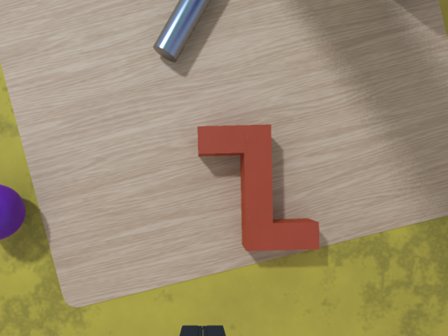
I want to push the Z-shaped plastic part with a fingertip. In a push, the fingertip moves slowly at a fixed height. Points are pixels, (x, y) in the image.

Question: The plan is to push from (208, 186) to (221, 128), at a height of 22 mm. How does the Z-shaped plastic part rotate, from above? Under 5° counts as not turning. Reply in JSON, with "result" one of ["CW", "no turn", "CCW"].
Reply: {"result": "CW"}
